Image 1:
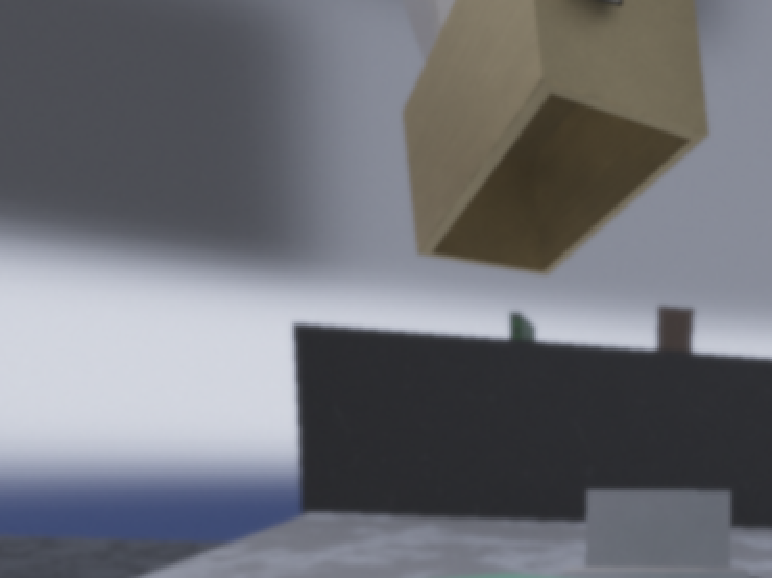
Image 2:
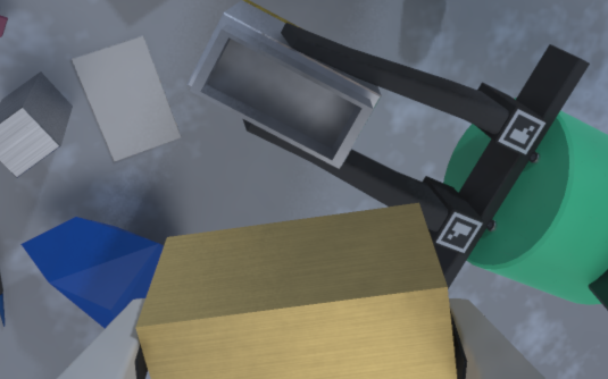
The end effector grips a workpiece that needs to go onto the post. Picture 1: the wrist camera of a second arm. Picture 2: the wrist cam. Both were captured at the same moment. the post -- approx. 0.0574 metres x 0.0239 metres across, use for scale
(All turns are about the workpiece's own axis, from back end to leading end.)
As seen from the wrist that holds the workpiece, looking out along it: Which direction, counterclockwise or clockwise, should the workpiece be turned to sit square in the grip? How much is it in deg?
9° clockwise

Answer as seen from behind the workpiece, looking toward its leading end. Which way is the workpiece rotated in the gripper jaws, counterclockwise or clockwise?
counterclockwise
